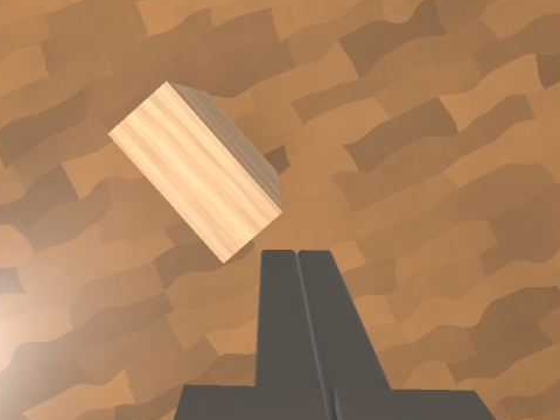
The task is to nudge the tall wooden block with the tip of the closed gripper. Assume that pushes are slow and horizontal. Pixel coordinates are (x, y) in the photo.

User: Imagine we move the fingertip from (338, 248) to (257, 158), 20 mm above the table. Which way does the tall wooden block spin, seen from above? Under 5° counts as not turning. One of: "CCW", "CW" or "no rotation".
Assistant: CCW
